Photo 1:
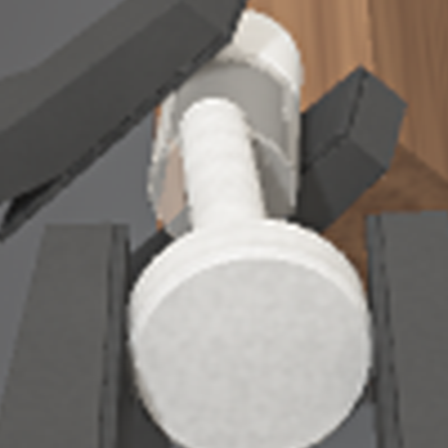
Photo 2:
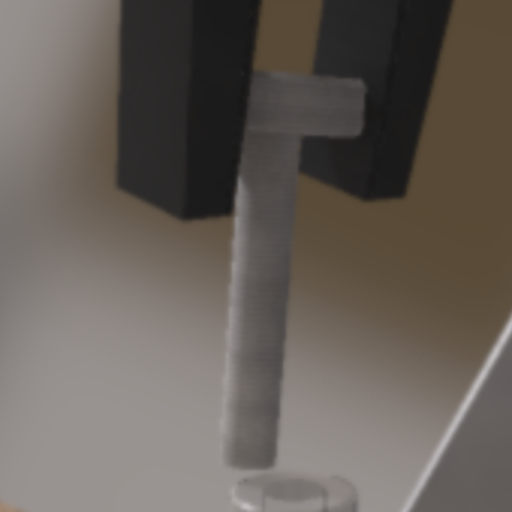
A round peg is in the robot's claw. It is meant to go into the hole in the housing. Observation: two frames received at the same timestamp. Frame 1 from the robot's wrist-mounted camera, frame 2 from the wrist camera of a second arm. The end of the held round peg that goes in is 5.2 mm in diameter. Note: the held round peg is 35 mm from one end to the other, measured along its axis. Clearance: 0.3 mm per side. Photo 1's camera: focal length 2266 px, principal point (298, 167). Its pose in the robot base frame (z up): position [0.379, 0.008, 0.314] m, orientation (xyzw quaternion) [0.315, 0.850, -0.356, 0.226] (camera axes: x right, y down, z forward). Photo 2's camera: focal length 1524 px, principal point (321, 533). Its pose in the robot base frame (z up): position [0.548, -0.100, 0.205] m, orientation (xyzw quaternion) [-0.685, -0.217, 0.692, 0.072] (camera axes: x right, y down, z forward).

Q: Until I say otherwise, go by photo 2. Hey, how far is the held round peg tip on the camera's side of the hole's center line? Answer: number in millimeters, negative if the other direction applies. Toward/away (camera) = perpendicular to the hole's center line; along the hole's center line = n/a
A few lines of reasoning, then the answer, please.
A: Photo 2: leading end at (247, 463), hole at (293, 489)
Photo 1: leading end at (213, 130), hole at (222, 192)
Let g be the gap along the axis, d the offset away from photo 2's camera, and s the offset to the right in photo 2
s ≈ -4.2 mm
In photo 2 it looks 2.5 mm out along the axis: 0.94 g + 0.34 d + 0.01 s = 2.5
In photo 1 it looks -4.6 mm out along the axis: 0.46 g - 0.74 d + 0.49 s = -4.6
Solving: g = 1.2 mm, d = 4.2 mm
Answer: -4.2

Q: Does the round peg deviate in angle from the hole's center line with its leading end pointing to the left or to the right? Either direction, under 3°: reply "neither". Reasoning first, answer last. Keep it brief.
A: Leading end at (247, 463)
30 mm back along its center line: (271, 128)
If it were straight, that would be at (241, 129)
The difference has a component of 30.1 px to the right
At about 11.64 px/mm, that's 30.1 / 11.64 = 2.6 mm
Its tail end leans asin(2.6 / 30) = 5° that way, so its leading end points to the left
Answer: left

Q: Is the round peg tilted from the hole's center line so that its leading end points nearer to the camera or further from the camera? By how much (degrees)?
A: nearer, 5°
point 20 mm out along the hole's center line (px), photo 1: (208, 322)
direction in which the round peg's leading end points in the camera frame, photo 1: [-0.11, -0.43, 0.90]
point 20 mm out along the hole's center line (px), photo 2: (292, 269)
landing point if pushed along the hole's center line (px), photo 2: (247, 475)
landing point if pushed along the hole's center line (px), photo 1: (214, 123)
